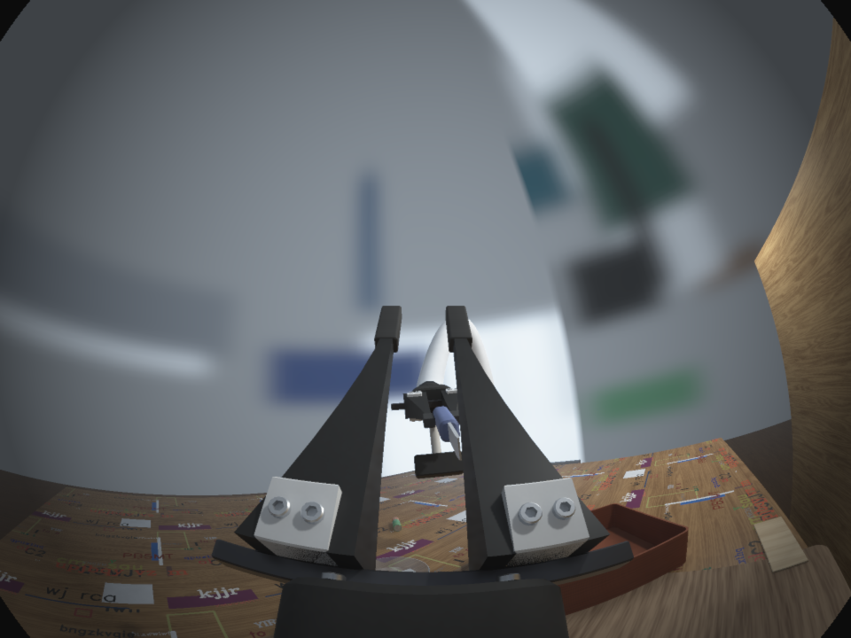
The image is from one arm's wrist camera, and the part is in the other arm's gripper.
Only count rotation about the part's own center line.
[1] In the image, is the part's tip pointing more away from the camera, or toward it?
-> toward
